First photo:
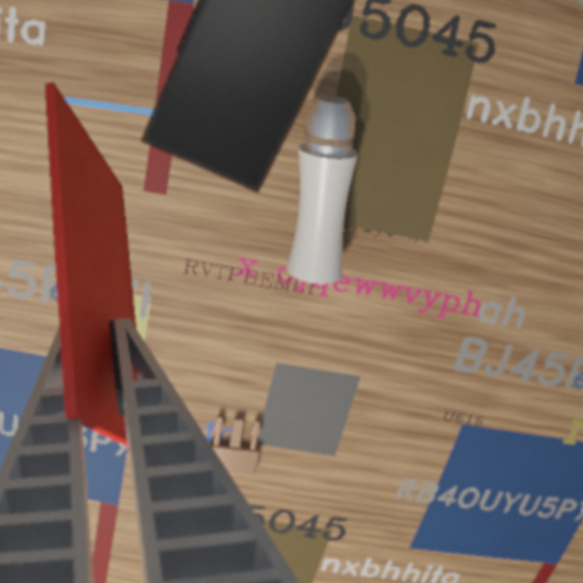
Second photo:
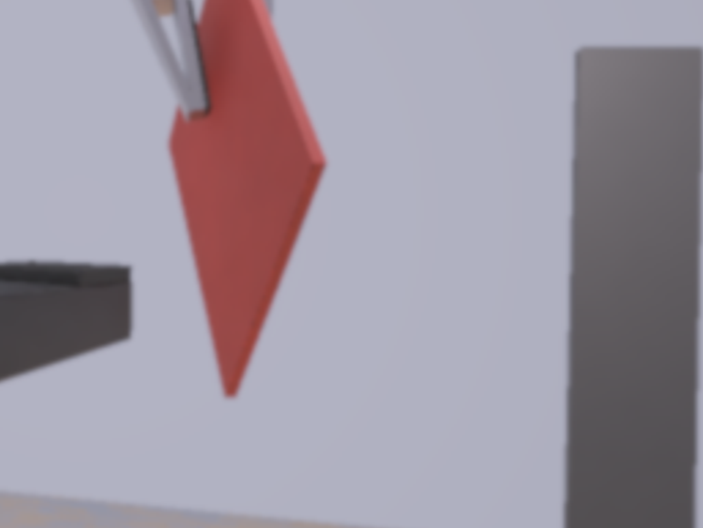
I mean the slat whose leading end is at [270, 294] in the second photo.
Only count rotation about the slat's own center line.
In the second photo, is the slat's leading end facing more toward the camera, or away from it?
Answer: toward
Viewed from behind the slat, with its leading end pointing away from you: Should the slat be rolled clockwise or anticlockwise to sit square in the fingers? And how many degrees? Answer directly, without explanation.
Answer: clockwise, 16°
